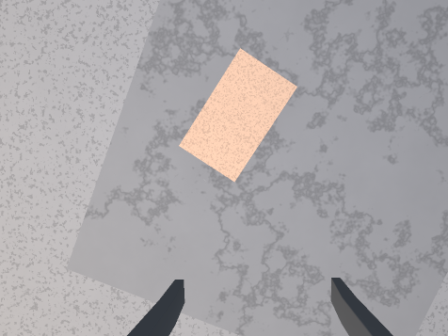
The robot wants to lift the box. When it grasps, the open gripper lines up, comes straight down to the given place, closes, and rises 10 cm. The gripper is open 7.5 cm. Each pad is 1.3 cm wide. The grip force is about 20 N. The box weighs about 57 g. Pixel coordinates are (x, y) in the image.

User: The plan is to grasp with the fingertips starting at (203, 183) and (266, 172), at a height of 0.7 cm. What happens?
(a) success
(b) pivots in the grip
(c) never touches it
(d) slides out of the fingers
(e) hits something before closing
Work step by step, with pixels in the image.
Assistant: Way in: clear.
The fingers overlap it by 1.9 cm from their tips.
They meet a corner or a slope.
That's too steep for friction to hold.
Answer: d
